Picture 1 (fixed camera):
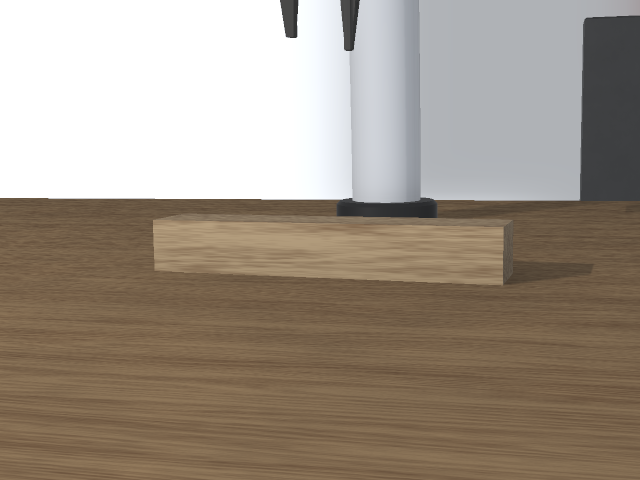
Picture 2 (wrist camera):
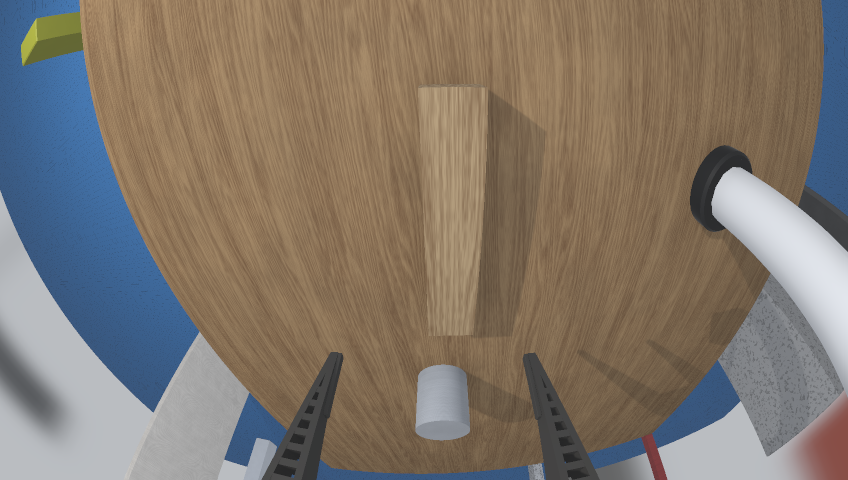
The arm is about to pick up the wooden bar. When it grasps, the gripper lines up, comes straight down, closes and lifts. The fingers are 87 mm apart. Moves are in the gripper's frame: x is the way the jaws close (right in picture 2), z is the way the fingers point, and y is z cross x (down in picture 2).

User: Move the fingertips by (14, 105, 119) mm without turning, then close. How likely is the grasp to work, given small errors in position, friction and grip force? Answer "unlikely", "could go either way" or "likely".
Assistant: unlikely

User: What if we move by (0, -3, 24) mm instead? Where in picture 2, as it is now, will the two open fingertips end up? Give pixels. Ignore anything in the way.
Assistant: (351, 316) and (515, 317)

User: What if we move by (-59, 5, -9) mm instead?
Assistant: (241, 361) and (400, 379)
